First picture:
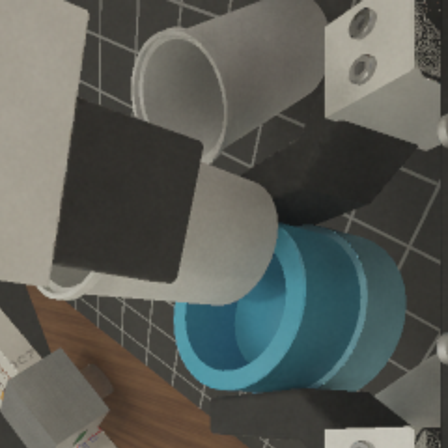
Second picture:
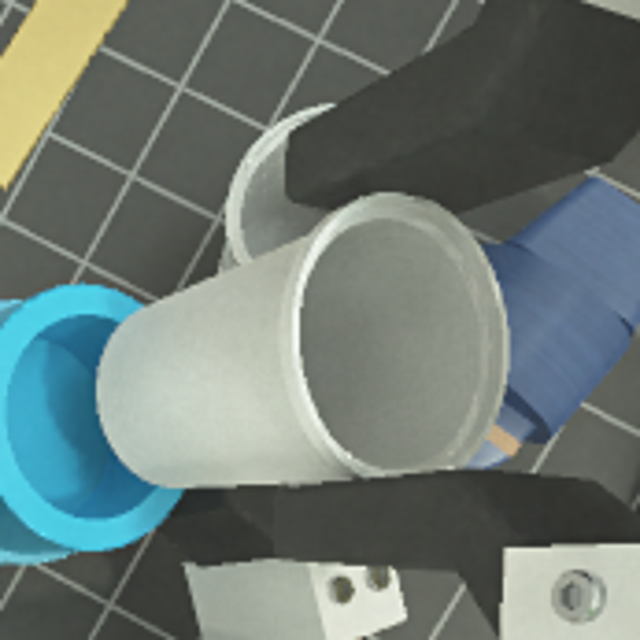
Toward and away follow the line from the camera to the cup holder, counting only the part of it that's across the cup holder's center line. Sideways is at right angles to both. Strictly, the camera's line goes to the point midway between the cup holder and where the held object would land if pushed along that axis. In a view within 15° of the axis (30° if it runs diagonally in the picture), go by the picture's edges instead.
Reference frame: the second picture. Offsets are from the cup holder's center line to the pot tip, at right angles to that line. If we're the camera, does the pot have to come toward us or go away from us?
toward us
